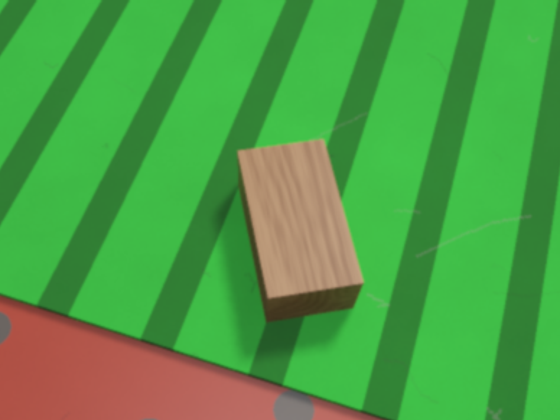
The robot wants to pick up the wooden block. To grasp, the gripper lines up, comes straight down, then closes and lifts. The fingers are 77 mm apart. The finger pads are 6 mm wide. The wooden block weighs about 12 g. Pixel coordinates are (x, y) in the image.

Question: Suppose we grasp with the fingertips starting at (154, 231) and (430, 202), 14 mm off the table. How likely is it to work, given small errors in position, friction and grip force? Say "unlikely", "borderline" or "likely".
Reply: borderline
